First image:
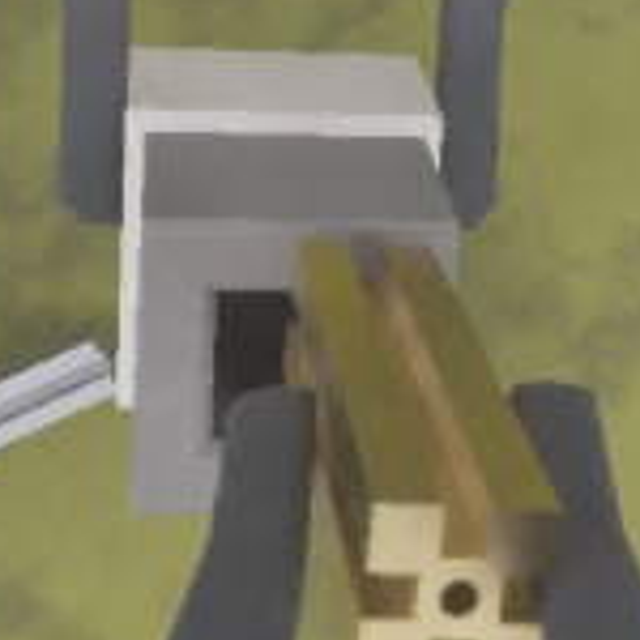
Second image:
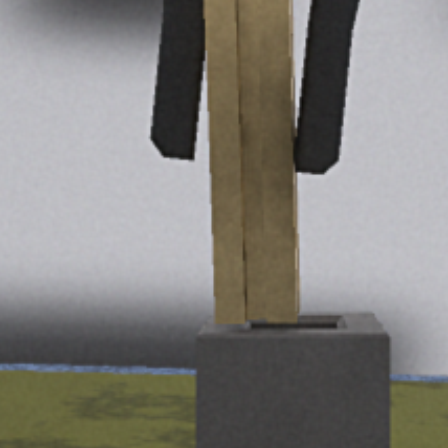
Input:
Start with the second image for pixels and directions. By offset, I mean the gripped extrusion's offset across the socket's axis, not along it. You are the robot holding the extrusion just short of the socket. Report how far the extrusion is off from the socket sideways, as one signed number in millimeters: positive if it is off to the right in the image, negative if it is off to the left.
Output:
-4 mm
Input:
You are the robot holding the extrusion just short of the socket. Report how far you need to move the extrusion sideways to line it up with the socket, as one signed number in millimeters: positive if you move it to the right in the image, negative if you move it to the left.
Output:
+4 mm
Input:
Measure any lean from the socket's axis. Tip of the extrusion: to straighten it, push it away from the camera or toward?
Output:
Toward
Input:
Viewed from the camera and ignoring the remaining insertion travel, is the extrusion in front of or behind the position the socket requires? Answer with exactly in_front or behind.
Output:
in_front
